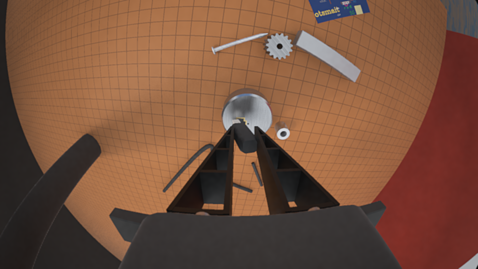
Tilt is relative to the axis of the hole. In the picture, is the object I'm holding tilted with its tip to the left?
Yes
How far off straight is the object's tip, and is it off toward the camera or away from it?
8°, away from the camera
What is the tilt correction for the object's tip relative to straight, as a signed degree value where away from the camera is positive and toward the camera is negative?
-8°
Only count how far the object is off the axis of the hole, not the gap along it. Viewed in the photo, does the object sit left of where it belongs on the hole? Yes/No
Yes
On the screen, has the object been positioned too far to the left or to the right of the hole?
It has been positioned too far to the left.
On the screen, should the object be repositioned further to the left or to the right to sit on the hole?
It should be repositioned further to the right.
